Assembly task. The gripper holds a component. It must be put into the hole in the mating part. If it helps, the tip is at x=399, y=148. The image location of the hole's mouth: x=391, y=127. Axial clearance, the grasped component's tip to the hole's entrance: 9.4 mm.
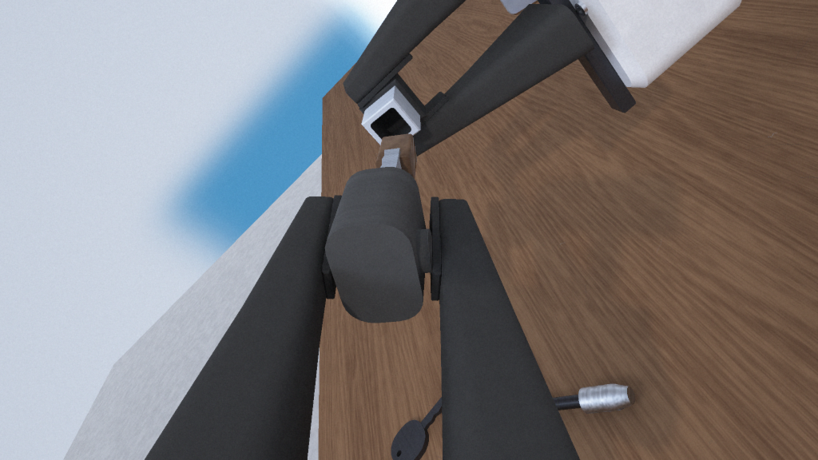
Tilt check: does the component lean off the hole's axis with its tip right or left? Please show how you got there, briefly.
Tip at x=399, y=148
50 mm back along its center line: x=381, y=245
If it were straight, that would be at x=393, y=236
The difference has a component of 11.2 px left
At about 4.38 px/mm, that's 11.2 / 4.38 = 2.6 mm
Its rear end leans asin(2.6 / 50) = 3° that way, so its tip points right
Final answer: Right
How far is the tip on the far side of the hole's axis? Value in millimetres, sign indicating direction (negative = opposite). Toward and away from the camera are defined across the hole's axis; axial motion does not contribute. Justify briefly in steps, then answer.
Tip at x=399, y=148, hole at x=391, y=127
Gap along the axis ≈ 9.4 mm
Pushed straight in, it lands at x=400, y=137
Its miss has a component of 8.8 px away from the camera
Scale that way ≈ 2.91 px/mm
Offset = 8.8 / 2.91 = 3.0 mm
Final answer: 3.0
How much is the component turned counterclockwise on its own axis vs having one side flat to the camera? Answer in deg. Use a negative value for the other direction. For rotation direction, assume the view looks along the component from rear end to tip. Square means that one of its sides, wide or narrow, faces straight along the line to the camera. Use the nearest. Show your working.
Across its tip, its midline runs from x=385, y=150 to x=414, y=147
Square to the camera, that would run from x=385, y=146 to x=414, y=151
So it's rolled about 20° counterclockwise
Final answer: 20
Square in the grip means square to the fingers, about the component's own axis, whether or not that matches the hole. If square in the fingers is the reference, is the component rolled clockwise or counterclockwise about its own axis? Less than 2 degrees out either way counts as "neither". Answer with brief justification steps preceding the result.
Across its tip, its midline runs from x=385, y=150 to x=414, y=147
Square in the fingers, that would run from x=385, y=148 to x=414, y=149
So it's rolled about 11° counterclockwise
Final answer: Counterclockwise
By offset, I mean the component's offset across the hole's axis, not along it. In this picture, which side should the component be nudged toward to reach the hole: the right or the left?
It should be nudged toward the left.
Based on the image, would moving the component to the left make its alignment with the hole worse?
No
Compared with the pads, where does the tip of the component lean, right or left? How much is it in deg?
3 degrees right
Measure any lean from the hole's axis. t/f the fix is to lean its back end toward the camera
true
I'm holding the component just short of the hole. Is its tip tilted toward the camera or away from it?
Toward the camera.
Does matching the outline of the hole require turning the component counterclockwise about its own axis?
Yes
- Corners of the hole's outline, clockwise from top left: x=368, y=125, x=392, y=106, x=413, y=129, x=389, y=148
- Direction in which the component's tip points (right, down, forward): [0.06, -0.58, 0.82]
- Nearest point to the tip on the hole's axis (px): x=389, y=138
